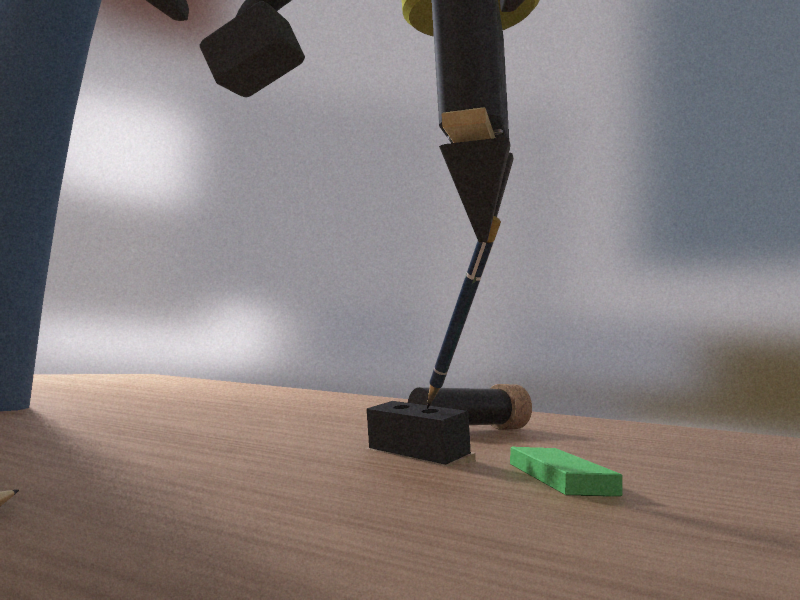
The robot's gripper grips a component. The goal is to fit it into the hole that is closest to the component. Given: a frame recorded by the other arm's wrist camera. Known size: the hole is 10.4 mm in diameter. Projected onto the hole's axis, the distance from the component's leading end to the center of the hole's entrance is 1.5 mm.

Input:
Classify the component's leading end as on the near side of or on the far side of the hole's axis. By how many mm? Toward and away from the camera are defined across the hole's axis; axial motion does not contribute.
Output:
Can't tell exactly from this view: somewhere between 5.0 mm to the near side and 6.0 mm to the far side. A closer look or another angle would help.
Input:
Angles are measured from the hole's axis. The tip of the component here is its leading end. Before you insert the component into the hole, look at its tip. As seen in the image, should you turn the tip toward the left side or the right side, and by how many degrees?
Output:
The right side, 18 degrees
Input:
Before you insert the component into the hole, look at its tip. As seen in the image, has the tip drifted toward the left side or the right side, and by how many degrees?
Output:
The left side, 18 degrees
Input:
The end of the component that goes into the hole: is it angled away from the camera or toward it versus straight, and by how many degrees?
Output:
Away from the camera, 26°
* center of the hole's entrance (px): (430, 411)
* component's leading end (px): (427, 408)
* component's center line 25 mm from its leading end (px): (439, 374)
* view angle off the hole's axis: 77°
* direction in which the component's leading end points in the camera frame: [-0.25, 0.85, 0.46]
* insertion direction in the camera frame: [0.06, 1.00, 0.04]
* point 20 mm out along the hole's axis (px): (428, 377)
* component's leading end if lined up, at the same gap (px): (430, 408)
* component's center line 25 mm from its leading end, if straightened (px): (424, 365)
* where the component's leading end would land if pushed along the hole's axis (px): (427, 411)
